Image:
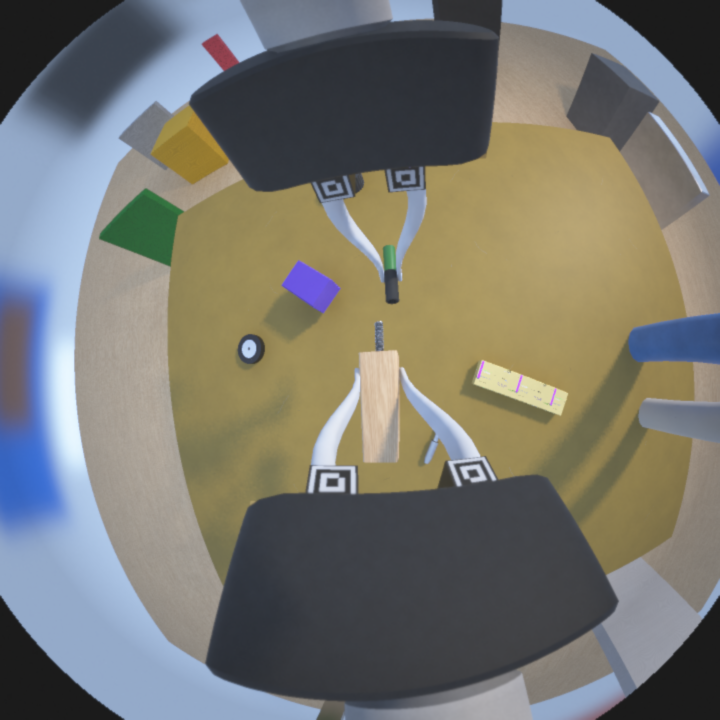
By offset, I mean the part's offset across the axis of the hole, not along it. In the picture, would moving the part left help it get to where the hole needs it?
No
